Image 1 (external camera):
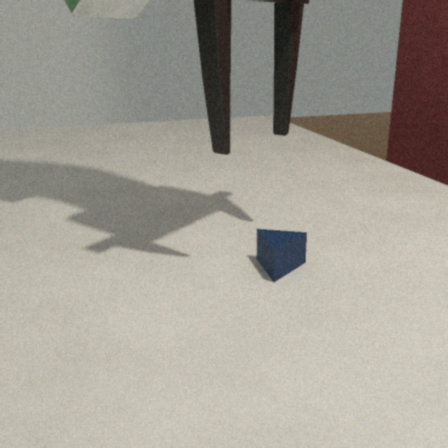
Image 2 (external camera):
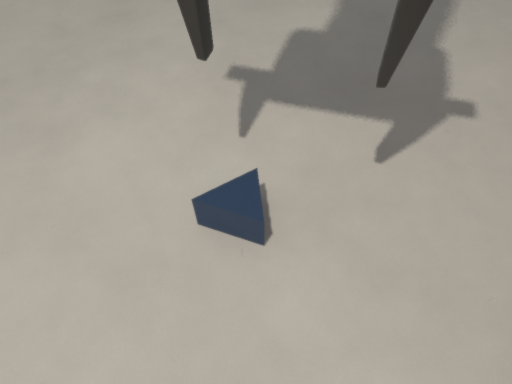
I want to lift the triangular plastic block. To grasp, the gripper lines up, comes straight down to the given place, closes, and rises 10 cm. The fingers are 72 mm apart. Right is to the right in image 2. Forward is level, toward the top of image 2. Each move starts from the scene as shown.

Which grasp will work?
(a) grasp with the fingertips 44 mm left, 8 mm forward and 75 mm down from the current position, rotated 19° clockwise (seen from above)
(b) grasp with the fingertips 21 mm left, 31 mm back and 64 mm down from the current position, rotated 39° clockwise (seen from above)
(b)

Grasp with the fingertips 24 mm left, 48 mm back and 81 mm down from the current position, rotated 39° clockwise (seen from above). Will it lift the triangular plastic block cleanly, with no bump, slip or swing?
No

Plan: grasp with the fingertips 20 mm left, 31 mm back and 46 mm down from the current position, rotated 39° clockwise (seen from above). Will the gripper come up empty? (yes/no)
yes
